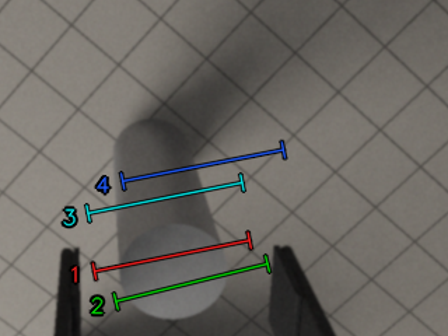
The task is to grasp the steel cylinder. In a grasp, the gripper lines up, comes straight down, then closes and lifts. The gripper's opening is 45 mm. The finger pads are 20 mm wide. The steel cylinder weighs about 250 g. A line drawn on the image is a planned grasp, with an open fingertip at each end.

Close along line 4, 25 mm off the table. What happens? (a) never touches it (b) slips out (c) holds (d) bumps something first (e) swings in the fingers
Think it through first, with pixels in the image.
Open fingertips: (122, 181) and (283, 149)
Way in: a finger hits the steel cylinder at (132, 302).
Answer: d
